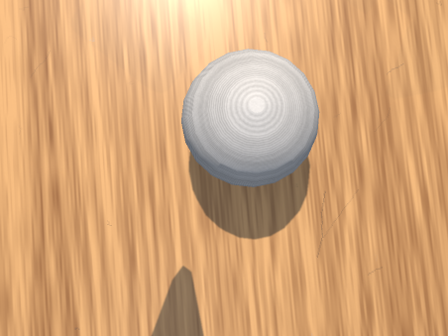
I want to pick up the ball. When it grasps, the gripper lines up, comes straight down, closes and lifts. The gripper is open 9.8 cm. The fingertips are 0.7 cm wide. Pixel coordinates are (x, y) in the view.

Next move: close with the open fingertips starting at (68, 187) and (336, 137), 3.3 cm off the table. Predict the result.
A finger catches its edge, and pushes it aside.
